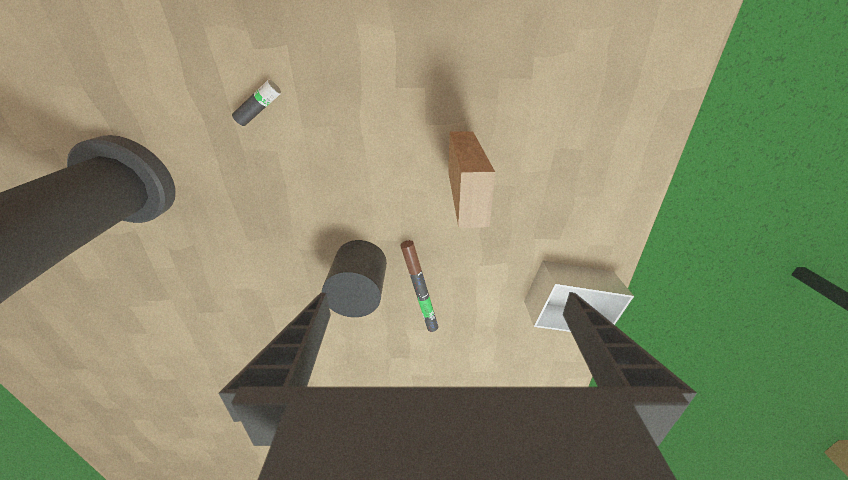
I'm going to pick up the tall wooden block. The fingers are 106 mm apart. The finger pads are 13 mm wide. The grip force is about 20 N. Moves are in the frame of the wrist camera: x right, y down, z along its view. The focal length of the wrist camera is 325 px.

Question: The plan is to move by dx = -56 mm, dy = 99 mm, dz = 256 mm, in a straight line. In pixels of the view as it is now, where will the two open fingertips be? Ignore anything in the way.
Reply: [344, 343] and [430, 343]

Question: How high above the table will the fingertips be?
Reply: 53 mm

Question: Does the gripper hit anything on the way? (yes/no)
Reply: no
